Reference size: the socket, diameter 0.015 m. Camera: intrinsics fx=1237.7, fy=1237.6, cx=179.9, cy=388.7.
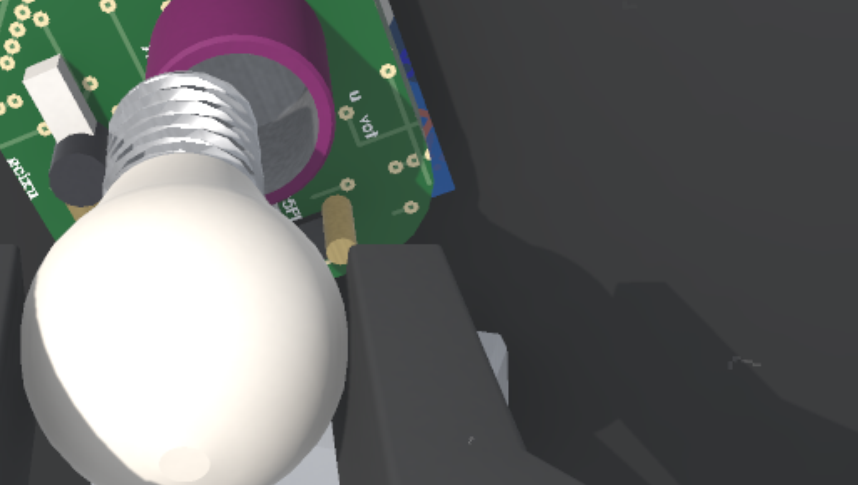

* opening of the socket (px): (237, 129)
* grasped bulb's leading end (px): (183, 135)
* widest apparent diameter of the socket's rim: 161 px
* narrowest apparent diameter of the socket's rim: 145 px
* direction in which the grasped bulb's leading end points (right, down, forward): [0.00, -0.68, 0.73]
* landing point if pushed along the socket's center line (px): (184, 122)

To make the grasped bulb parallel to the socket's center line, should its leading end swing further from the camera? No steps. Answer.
yes

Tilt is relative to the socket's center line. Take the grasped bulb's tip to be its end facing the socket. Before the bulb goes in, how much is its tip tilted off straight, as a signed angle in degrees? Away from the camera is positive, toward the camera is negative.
-3.1°

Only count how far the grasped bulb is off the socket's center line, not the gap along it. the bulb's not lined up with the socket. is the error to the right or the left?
to the left

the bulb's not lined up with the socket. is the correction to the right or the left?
to the right

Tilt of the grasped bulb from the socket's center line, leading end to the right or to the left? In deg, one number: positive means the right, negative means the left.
-1.9

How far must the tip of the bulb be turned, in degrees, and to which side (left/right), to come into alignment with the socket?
1.9 degrees, right

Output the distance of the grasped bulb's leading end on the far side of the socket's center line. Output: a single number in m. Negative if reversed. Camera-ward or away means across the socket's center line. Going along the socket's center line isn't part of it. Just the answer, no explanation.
-0.001
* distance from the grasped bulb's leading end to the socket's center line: 0.005 m
